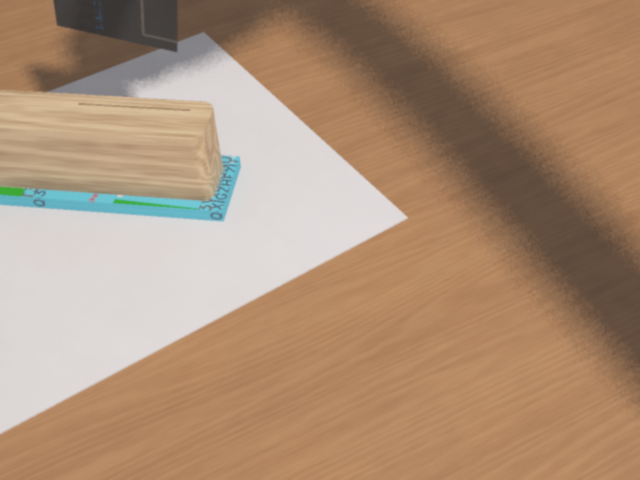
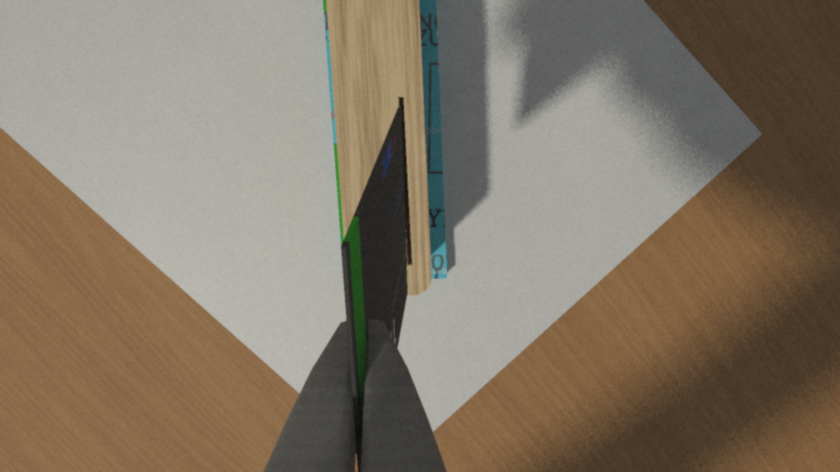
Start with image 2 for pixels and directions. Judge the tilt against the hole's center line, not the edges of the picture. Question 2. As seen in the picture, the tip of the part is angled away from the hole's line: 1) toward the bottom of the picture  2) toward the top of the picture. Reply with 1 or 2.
2
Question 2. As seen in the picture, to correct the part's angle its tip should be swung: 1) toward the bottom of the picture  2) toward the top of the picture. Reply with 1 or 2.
1
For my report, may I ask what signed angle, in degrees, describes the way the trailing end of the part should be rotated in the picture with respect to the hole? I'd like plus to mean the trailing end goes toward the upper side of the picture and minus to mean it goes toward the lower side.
+11°
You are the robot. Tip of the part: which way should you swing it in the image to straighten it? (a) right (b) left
b
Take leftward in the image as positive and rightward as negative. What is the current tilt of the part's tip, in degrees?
-4°
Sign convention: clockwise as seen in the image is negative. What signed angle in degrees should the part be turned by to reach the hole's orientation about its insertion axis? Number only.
2
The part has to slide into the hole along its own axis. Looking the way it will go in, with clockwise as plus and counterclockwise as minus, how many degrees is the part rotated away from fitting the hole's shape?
+2°
